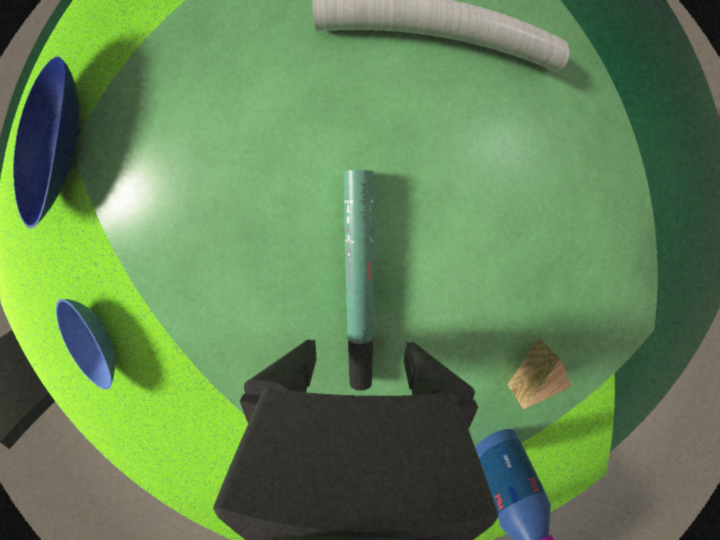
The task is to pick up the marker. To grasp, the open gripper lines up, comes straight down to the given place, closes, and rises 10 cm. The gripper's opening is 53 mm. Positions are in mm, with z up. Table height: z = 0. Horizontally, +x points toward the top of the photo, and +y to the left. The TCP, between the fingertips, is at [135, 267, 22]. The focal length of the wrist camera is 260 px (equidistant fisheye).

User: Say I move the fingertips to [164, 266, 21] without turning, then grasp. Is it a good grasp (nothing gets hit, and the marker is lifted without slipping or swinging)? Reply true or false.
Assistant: false

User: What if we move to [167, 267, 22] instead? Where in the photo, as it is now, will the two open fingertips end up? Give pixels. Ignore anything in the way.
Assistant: [312, 301] and [408, 303]

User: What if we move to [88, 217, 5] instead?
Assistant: [393, 387] and [459, 384]

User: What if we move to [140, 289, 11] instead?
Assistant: [285, 332] and [368, 335]

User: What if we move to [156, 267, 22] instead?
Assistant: [313, 319] and [407, 321]

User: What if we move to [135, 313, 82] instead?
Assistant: [202, 411] and [312, 431]
